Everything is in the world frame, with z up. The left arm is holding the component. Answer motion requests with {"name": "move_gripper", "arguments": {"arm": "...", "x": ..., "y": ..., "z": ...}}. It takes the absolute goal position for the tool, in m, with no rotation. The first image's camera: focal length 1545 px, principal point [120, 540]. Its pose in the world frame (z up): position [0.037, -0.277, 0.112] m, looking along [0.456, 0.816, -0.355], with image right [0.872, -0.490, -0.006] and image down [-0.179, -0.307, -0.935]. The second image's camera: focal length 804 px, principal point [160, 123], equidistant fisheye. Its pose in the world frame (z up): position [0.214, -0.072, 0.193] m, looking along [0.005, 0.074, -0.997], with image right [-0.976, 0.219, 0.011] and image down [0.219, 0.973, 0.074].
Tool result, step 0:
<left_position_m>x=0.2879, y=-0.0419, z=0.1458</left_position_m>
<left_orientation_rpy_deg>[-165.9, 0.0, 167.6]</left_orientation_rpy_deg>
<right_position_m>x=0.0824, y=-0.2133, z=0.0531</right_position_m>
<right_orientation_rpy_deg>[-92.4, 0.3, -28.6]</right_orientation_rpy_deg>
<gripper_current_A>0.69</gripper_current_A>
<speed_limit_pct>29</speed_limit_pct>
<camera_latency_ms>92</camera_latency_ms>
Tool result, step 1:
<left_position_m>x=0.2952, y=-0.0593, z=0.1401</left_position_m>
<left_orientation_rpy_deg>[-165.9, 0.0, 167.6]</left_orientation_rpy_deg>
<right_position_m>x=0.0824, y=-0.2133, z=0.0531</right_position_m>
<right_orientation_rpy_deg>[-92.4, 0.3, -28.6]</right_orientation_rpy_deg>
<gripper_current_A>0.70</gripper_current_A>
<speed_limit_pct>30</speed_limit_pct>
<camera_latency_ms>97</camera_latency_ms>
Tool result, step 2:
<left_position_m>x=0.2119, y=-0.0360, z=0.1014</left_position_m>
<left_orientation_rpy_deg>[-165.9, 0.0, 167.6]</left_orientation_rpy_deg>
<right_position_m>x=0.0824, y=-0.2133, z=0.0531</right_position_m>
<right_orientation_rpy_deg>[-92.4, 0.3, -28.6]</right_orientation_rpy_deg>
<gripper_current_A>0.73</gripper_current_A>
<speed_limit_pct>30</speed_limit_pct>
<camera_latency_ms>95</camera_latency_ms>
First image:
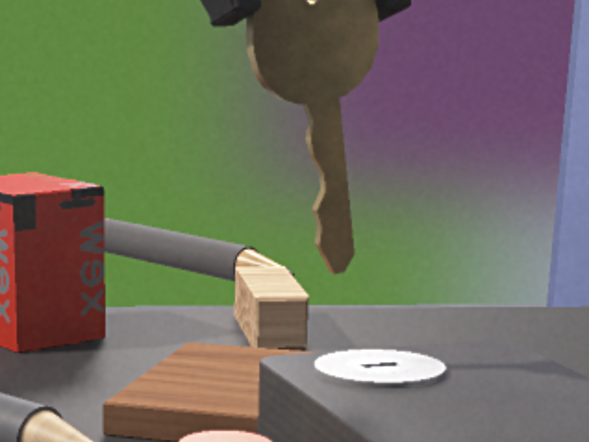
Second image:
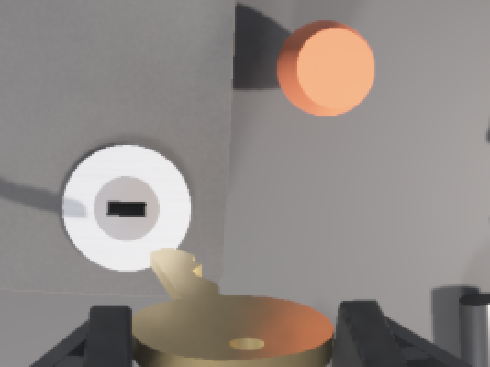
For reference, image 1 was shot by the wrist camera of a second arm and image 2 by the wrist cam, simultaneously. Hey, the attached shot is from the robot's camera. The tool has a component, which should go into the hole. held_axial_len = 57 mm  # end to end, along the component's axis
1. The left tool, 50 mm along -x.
{"name": "move_gripper", "arguments": {"arm": "left", "x": 0.1619, "y": -0.0360, "z": 0.1014}}
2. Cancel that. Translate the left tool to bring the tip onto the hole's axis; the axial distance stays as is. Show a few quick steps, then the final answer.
Now at x=0.2119, y=-0.0360, z=0.1014
Move by x=0.0064, y=-0.0064, z=0.0000
x: 0.2119 + 0.0064 = 0.2183
y: -0.0360 - 0.0064 = -0.0424
z: 0.1014 + 0.0000 = 0.1014
Final answer: {"name": "move_gripper", "arguments": {"arm": "left", "x": 0.2183, "y": -0.0424, "z": 0.1014}}
